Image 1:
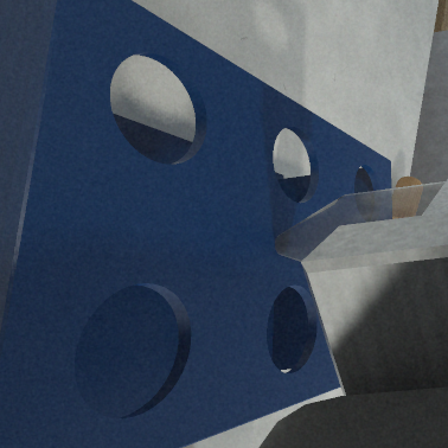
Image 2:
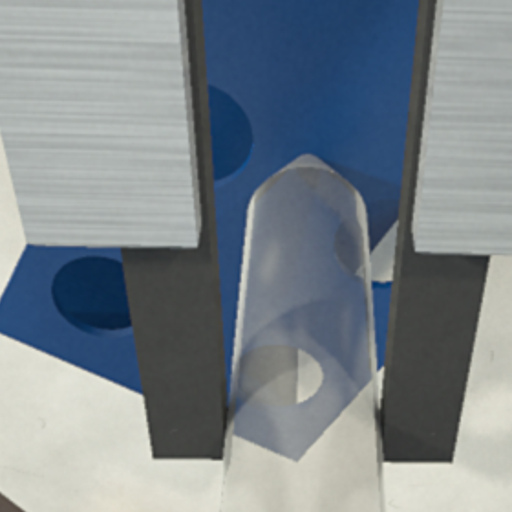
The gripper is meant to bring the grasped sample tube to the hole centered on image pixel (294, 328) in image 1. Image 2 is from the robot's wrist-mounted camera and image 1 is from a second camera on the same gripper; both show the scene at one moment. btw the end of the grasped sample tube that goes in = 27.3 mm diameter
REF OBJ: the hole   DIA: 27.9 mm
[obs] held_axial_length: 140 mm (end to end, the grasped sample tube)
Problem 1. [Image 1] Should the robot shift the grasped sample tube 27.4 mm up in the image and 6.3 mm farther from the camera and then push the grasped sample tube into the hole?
Not yet. That move goes the wrong way. Shift the grasped sample tube 27.4 mm down in the image and 6.3 mm farther from the camera. Then slide it straight in.

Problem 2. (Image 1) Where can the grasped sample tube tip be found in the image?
(281, 244)

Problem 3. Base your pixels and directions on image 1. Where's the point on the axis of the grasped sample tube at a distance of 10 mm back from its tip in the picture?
(309, 241)

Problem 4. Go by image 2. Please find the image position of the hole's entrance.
(195, 137)

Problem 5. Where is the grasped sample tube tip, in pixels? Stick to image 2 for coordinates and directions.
(308, 167)

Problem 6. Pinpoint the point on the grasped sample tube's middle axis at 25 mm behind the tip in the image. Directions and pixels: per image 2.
(307, 222)

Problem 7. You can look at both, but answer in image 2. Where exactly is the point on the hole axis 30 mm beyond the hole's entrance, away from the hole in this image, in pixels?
(182, 204)

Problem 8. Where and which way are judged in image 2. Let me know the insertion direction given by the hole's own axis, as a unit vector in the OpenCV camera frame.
[-0.01, -0.71, 0.70]

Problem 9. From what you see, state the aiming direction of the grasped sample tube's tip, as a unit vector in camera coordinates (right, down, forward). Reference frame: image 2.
[-0.01, -0.71, 0.70]

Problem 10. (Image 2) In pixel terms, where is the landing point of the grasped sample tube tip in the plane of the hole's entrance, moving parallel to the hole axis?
(308, 166)

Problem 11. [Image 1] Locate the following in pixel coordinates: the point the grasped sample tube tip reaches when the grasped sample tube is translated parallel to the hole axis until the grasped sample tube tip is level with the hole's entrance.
(281, 244)
